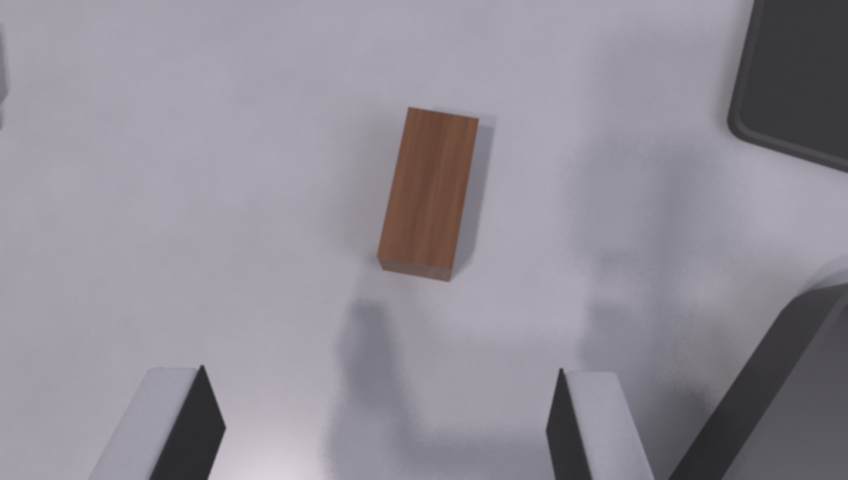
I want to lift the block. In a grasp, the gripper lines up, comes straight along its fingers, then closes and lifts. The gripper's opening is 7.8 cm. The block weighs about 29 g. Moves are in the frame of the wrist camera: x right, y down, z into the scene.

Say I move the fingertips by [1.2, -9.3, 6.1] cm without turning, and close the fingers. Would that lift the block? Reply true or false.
false

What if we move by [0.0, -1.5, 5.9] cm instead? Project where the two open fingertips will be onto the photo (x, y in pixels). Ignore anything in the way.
[283, 303] and [510, 305]

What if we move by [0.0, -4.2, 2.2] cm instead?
[247, 222] and [532, 224]
